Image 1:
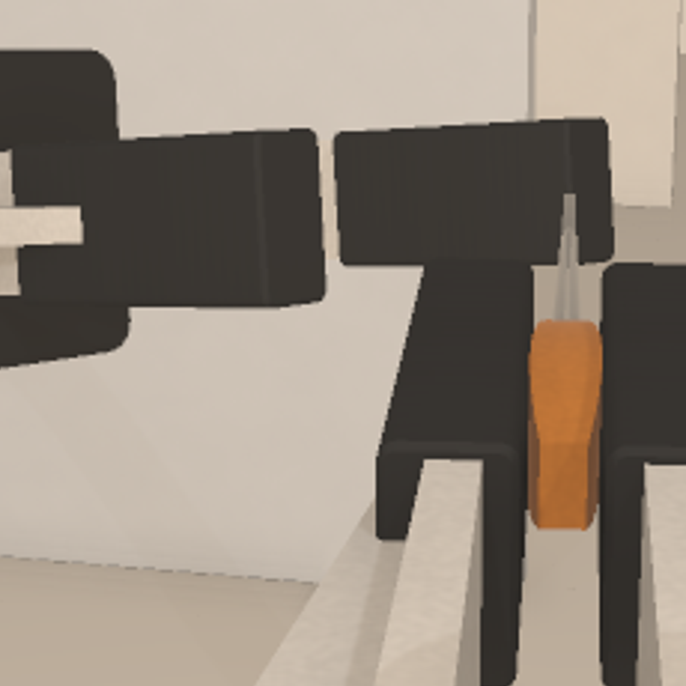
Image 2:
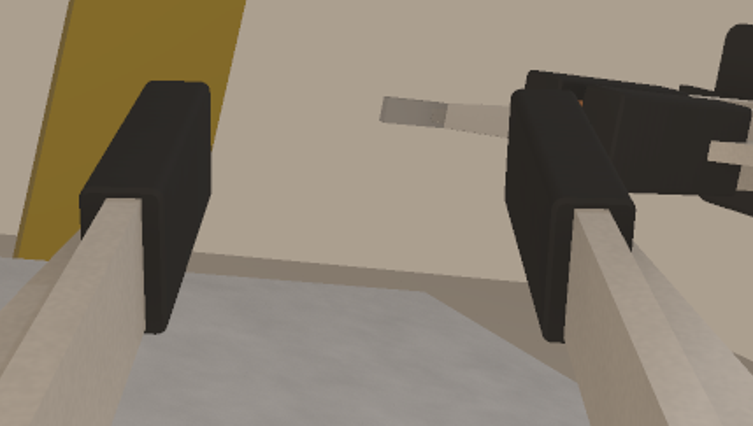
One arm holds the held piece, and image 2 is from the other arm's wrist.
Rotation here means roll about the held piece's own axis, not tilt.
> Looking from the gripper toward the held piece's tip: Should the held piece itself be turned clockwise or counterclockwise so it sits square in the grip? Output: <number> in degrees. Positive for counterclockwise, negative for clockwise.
0
